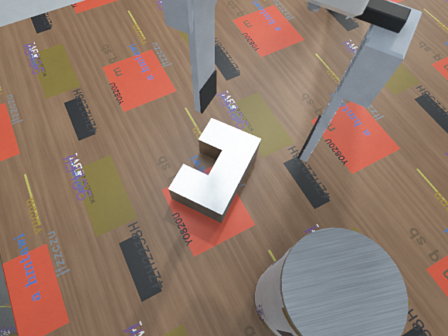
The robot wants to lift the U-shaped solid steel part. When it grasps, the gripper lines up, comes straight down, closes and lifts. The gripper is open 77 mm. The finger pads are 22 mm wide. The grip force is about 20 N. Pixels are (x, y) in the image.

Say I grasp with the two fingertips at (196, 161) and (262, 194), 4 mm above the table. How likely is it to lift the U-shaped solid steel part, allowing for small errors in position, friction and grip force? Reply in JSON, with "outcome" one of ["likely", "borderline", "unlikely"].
{"outcome": "borderline"}
